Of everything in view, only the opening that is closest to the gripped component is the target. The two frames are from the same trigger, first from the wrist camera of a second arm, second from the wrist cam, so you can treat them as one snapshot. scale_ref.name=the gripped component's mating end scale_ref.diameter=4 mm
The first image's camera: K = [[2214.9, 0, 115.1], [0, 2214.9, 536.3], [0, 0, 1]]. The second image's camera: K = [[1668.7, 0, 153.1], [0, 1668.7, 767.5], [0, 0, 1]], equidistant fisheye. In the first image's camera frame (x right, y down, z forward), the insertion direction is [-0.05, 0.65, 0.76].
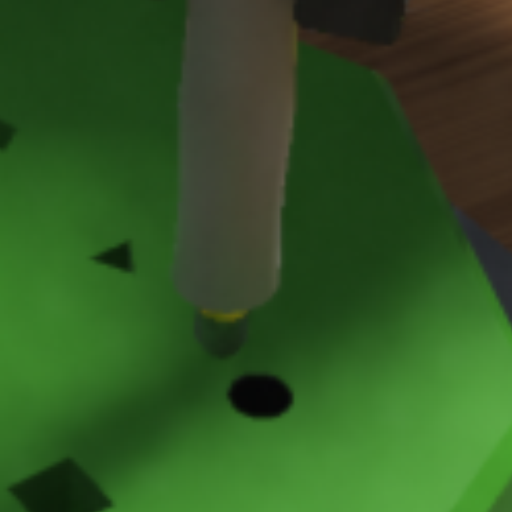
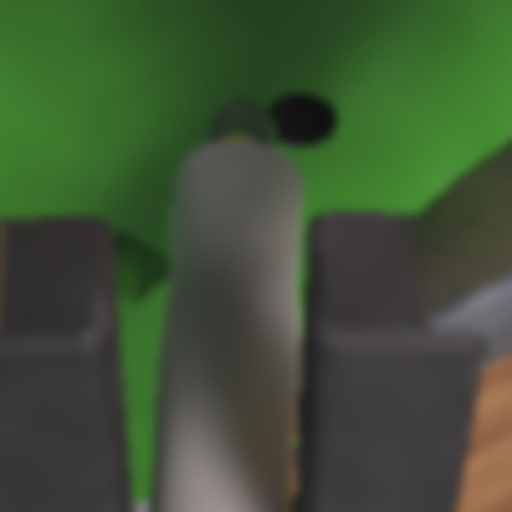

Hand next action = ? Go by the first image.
Shift the gripped component 3.4 mm right and 2.6 mm toward the camera. Then push it straight in.
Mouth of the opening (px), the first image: [260, 395]
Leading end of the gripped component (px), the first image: [220, 346]
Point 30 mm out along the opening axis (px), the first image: [305, 64]
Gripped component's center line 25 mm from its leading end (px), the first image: [239, 69]
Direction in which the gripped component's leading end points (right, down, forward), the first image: [-0.01, 0.66, 0.75]
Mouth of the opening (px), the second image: [300, 120]
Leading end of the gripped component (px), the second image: [243, 113]
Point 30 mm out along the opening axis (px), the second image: [311, 495]
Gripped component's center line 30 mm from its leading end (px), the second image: [220, 499]
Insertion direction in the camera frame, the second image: [0.04, -0.89, 0.46]
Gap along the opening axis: 2.0 mm
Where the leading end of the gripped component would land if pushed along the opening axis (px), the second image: [243, 93]
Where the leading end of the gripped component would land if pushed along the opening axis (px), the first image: [218, 365]
